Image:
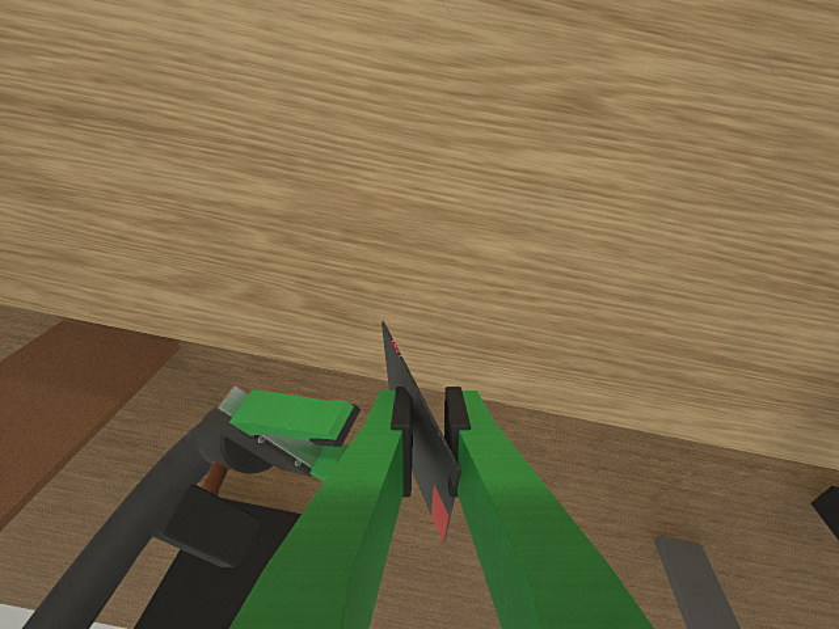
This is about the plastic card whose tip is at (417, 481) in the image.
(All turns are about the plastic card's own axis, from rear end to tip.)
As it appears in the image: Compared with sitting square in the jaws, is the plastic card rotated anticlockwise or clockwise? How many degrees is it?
Anticlockwise, 25°
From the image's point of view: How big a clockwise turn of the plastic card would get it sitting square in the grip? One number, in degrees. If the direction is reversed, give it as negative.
25
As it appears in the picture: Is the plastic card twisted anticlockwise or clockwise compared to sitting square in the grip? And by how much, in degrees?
Anticlockwise, 25°
